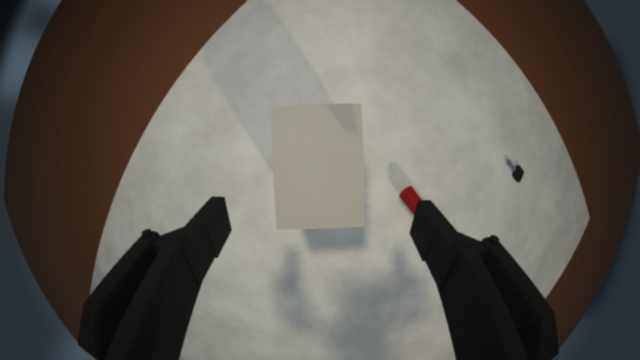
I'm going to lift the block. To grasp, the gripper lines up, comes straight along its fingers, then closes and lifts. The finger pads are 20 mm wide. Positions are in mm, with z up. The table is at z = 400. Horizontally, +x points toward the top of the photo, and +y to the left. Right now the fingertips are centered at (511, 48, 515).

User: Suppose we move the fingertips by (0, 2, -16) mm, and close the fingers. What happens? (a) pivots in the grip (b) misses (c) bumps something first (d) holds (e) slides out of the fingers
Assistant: b
